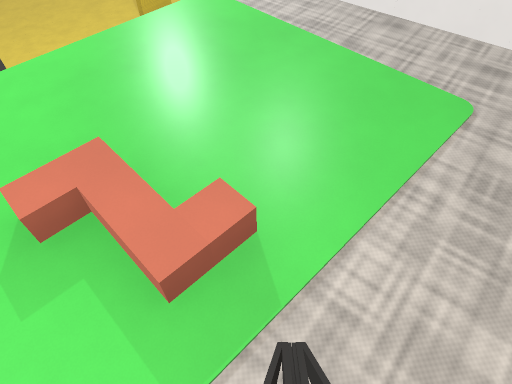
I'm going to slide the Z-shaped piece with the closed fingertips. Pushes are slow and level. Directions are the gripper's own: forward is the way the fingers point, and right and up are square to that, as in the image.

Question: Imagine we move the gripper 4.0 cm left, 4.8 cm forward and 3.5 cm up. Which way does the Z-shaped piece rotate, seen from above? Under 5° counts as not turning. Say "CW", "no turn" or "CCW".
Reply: CCW

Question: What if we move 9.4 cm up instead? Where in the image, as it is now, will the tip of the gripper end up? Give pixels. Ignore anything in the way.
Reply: (297, 68)
